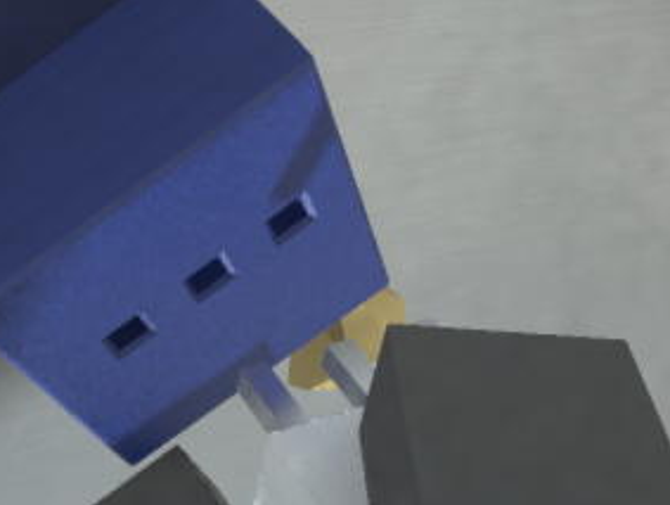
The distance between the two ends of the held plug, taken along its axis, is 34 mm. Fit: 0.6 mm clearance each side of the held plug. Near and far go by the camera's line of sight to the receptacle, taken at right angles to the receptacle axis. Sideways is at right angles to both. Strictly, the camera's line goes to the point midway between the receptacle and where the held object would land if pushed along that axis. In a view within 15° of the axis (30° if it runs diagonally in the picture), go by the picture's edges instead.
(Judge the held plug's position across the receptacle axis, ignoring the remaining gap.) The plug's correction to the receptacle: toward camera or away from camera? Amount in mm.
Toward camera, 12.8 mm.
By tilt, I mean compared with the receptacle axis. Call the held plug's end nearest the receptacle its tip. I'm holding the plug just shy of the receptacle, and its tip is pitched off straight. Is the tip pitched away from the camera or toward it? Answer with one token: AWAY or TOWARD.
AWAY
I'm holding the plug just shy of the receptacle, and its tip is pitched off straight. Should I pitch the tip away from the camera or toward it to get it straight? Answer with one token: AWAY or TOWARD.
TOWARD
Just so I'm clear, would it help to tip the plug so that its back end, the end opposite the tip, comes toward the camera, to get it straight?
No
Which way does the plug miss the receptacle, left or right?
right
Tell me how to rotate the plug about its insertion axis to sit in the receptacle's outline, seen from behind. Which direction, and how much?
Counterclockwise, 31 degrees
